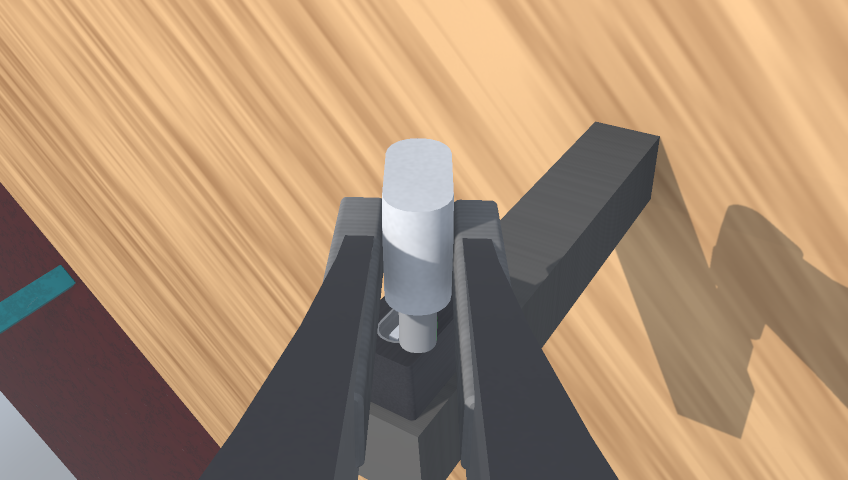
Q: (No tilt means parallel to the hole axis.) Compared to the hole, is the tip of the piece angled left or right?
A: Left.
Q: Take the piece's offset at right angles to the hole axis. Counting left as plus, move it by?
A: 0.9 mm
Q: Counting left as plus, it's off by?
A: -0.9 mm
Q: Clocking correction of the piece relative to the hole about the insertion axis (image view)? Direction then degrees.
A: CW 32.9 deg
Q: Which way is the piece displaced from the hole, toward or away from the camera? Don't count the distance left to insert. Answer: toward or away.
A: toward
